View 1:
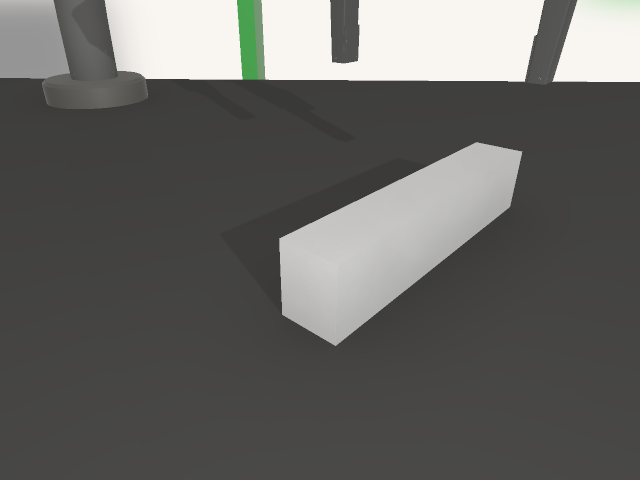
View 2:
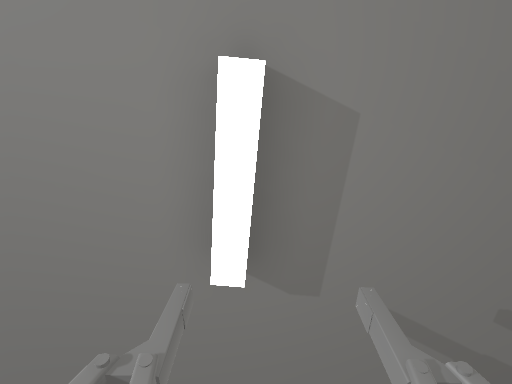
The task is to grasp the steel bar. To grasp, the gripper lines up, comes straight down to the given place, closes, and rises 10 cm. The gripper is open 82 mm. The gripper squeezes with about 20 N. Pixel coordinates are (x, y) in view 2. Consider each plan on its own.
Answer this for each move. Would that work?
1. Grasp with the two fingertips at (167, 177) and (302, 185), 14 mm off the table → Yes.
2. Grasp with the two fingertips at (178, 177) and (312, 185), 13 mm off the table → Yes.
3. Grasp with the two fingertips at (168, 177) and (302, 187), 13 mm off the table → Yes.
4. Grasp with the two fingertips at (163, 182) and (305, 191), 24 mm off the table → Yes.
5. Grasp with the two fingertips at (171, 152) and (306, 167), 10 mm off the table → Yes.
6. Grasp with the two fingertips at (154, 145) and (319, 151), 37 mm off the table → No.
